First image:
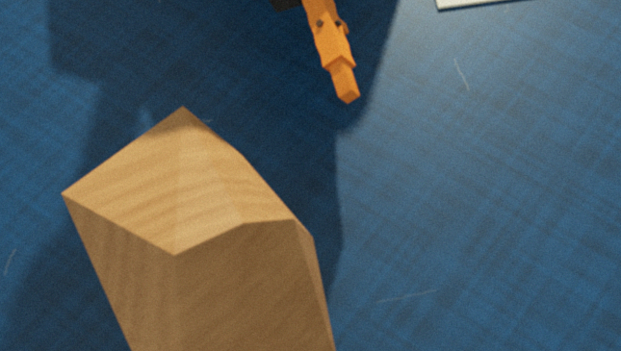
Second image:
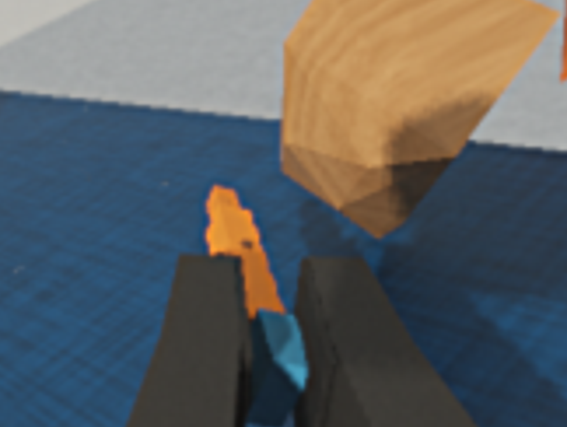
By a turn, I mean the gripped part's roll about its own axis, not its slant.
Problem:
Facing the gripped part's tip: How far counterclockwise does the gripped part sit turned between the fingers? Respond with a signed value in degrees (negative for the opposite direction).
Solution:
17

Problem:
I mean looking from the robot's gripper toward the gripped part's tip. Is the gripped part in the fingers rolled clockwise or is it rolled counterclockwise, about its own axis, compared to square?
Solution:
Clockwise
